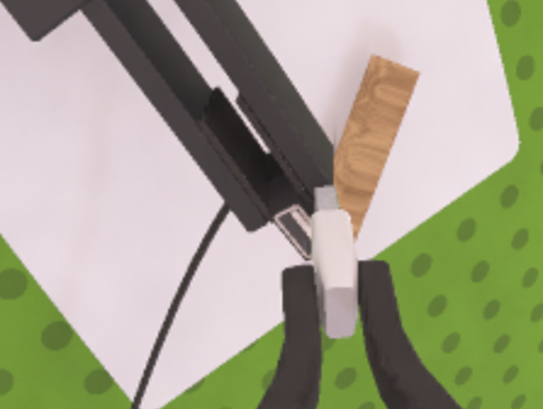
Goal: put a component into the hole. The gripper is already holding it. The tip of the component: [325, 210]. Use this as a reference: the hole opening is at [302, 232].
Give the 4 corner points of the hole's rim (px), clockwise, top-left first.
[276, 217], [296, 207], [327, 246], [308, 255]
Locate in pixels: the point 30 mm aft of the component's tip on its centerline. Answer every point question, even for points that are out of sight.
[339, 312]
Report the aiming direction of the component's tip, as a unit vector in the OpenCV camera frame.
[-0.04, -0.72, 0.69]
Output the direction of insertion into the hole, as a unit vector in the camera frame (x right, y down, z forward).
[-0.04, -0.72, 0.69]
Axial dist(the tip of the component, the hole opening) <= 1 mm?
yes
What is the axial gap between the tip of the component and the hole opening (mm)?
0 mm
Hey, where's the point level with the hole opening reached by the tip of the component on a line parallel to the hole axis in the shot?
[325, 209]
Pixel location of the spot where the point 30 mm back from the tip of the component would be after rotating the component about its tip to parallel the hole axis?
[339, 312]
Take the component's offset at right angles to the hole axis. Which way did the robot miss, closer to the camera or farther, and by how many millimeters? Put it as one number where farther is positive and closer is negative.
-5 mm
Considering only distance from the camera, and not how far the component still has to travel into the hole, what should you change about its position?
Move it farther from the camera
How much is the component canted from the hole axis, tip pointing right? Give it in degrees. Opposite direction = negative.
0.0
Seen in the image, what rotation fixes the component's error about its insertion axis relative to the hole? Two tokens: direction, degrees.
anticlockwise 28.4
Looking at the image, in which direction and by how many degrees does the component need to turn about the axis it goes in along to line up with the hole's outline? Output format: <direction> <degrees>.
counterclockwise 28.4
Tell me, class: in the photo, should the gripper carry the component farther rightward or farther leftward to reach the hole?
It should carry it farther leftward.
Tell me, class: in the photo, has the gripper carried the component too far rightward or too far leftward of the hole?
It has carried it too far rightward.
